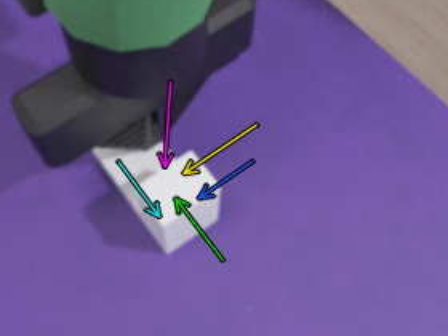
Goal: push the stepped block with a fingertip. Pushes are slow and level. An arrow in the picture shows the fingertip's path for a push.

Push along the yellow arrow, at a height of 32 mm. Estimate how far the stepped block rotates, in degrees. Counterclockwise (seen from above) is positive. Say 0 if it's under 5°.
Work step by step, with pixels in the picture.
The push goes from [256, 124] to [184, 173].
In the picture, it goes mostly left.
The center of mass is at [167, 192]. Projected to the push's height, it's at [166, 184].
The push's line passes through the center of mass.
Pushing left, through the center of mass, slides it with almost no turn.
Answer: 0
